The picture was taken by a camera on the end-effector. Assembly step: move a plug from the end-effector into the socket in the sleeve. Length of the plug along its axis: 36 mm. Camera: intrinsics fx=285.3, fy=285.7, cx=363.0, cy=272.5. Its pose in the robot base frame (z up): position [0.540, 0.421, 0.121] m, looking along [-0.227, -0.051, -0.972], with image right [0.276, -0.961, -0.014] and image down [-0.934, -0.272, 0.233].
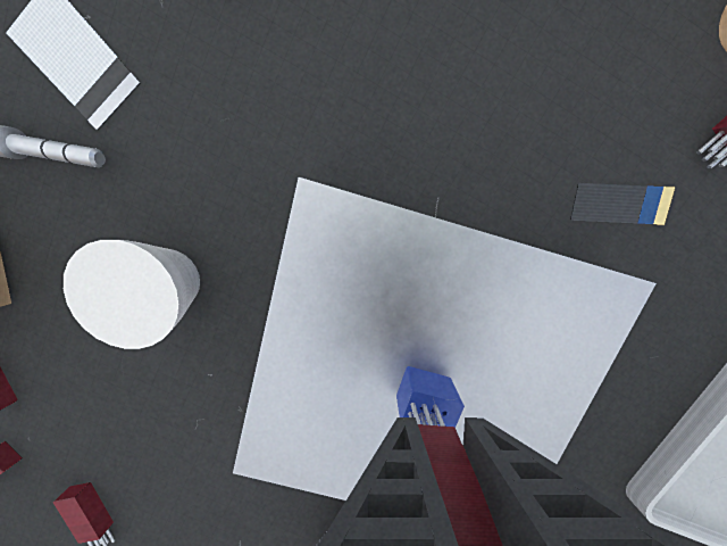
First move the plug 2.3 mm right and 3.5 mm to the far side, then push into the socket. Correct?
Not yet. Tilt the plug's tail end 2 degrees left and 7 degrees to the near side, pivoting on its tip. Turn it 7 degrees clockwise, as seen from its tail end. Then make that move, and push it straight in.
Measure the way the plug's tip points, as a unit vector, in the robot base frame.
[0.08, 0.10, -0.99]
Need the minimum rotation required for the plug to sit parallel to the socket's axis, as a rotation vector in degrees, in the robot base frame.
[-6, 5, 0]
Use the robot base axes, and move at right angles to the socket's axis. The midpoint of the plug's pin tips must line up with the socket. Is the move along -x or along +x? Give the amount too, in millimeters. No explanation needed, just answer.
-x, 1.7 mm
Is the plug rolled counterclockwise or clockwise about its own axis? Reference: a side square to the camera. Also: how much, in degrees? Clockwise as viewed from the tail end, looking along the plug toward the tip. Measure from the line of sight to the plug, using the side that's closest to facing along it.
clockwise, 27 degrees
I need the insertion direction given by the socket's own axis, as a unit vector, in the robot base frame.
[0.00, 0.00, -1.00]
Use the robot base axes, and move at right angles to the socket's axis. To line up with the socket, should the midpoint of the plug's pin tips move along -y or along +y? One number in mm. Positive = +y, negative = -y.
-3.8
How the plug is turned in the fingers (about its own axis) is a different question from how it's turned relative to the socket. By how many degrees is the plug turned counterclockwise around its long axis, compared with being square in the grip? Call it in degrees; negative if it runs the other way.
-9
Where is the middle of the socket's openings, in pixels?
(432, 415)
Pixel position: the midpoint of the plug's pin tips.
(422, 409)
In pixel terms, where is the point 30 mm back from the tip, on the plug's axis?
(459, 523)
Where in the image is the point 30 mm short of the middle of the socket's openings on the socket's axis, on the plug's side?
(463, 518)
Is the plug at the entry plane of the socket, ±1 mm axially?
yes
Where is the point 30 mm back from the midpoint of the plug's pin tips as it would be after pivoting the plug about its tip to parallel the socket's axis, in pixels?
(450, 512)
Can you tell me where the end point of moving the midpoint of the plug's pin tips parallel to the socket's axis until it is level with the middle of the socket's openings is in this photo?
(422, 408)
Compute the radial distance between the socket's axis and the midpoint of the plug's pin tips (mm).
4.2 mm
